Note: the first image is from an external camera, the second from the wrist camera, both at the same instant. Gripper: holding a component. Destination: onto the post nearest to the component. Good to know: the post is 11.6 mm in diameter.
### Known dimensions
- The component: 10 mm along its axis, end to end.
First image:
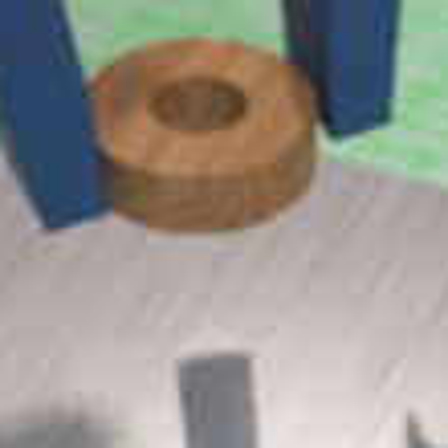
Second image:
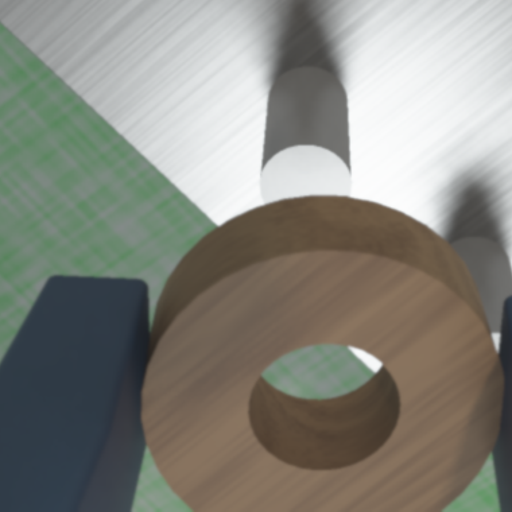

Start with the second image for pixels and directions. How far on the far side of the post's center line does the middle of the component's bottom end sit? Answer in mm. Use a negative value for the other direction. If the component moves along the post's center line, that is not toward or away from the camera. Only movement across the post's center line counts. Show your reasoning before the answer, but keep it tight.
The second image: leading end at [319, 341], post at [305, 186]
The first image: leading end at [200, 164], post at [213, 354]
Let g be the gap along the axis, d the offset away from the second image's camera, and s the offset to the right in the second image
s ≈ 1.7 mm
In the second image it looks 14.9 mm out along the axis: 0.51 g + 0.86 d - 0.01 s = 14.9
In the first image it looks 26.6 mm out along the axis: 0.73 g - 0.65 d + 0.22 s = 26.6
Solving: g = 33.6 mm, d = -2.6 mm
Answer: -2.6
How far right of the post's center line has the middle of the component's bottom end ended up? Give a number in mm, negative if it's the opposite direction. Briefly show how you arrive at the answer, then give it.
Leading end at [319, 341], post at [305, 186]
Gap along the axis ≈ 33.7 mm
Pushed straight on, it lands at [319, 168]
Its miss has a component of 13.7 px right
Scale that way ≈ 8.04 px/mm
Offset = 13.7 / 8.04 = 1.7 mm
Answer: 1.7
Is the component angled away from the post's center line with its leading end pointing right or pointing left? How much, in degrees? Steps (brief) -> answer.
Leading end at [319, 341]
10 mm back along its center line: [324, 408]
If it were straight, that would be at [318, 411]
The difference has a component of 5.7 px right
At about 11.11 px/mm, that's 5.7 / 11.11 = 0.5 mm
Its rear end leans asin(0.5 / 10) = 3° that way, so its leading end points left
Answer: 3° left
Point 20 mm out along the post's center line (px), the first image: [203, 253]
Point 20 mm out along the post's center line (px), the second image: [303, 280]
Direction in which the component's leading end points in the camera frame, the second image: [-0.05, -0.33, 0.94]
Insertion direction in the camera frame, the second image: [0.00, -0.37, 0.93]
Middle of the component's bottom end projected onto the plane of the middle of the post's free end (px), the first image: [217, 340]
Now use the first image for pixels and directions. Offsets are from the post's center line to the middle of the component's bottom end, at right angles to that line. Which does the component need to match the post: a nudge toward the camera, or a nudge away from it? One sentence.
It needs a nudge toward the camera.
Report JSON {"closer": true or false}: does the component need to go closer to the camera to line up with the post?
{"closer": true}
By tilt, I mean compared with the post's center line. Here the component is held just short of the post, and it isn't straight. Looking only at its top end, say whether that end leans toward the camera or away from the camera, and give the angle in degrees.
Away from the camera, 3°
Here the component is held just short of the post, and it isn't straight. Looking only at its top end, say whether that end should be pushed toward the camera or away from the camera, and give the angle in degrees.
Toward the camera, 3°
